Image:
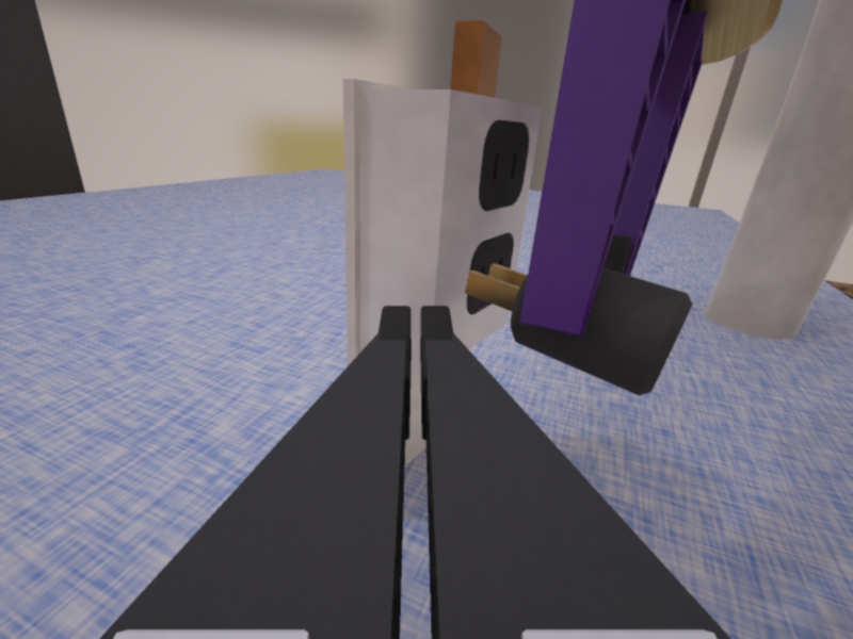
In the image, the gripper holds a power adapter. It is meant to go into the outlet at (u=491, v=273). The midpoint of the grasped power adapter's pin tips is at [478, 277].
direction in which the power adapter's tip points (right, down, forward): [-0.78, -0.37, 0.50]

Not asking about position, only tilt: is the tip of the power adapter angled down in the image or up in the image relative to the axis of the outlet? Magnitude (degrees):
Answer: up, 5°

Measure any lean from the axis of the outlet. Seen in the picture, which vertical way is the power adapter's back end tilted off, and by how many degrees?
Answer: Down, 5°
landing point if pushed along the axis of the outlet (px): [450, 269]
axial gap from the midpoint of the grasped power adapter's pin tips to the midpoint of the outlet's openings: 9.4 mm

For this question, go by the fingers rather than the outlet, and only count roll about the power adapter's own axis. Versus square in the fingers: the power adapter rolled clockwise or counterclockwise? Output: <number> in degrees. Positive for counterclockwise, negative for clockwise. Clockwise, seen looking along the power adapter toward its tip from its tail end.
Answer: 26
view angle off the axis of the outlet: 66°
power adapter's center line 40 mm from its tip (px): [625, 331]

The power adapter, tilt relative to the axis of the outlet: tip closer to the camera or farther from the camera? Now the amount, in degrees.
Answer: closer, 1°
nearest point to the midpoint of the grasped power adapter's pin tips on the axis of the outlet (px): [516, 279]

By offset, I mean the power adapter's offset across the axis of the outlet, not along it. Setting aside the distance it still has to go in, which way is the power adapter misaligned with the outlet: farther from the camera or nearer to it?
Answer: Nearer

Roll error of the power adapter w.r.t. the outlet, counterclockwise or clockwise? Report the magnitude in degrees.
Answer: clockwise, 3°
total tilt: 5°
